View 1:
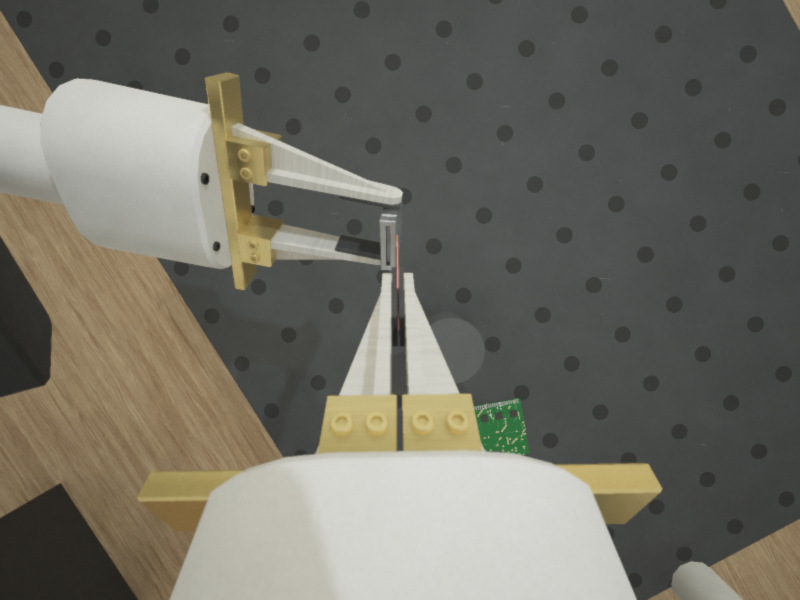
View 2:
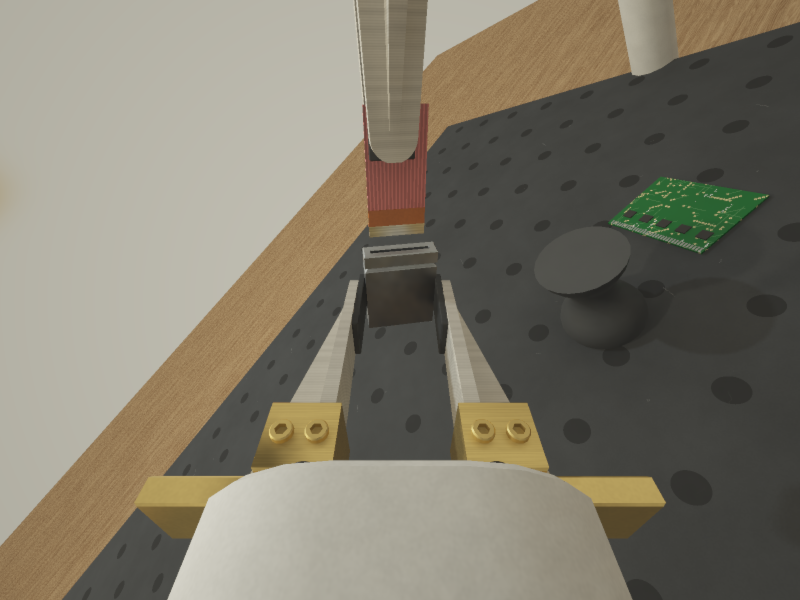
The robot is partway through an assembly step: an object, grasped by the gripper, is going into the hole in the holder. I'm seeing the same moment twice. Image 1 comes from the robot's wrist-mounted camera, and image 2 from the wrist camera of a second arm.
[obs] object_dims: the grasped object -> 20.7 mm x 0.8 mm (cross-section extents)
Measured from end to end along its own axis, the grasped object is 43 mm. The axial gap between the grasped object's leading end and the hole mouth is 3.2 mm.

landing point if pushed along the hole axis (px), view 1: x=398, y=247
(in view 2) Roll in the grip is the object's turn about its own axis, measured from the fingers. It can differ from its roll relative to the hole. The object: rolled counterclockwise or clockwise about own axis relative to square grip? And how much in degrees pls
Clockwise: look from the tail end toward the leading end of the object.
0.0°
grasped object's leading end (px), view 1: x=397, y=250
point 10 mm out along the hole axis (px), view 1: x=385, y=258
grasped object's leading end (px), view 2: x=396, y=234
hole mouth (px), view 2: x=400, y=249
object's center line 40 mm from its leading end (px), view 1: x=398, y=305
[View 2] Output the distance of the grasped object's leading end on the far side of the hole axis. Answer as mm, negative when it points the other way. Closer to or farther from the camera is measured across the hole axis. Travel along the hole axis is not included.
+5
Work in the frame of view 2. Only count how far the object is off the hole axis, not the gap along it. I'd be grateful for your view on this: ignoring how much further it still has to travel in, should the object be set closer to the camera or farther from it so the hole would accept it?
closer
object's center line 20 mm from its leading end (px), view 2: x=396, y=180
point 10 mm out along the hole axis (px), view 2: x=400, y=224
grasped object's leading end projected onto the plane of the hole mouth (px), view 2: x=396, y=242
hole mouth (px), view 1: x=387, y=247
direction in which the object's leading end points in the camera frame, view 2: [0.00, 0.83, 0.55]
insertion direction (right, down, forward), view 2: [0.00, 0.77, 0.64]
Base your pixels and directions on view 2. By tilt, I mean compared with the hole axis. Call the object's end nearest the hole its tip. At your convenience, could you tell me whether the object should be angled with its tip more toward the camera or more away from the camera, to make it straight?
Away
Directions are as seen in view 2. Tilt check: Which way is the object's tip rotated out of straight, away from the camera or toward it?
The tip is rotated 5.8° toward the camera.
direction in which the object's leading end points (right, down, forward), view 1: [-0.01, -0.63, 0.77]
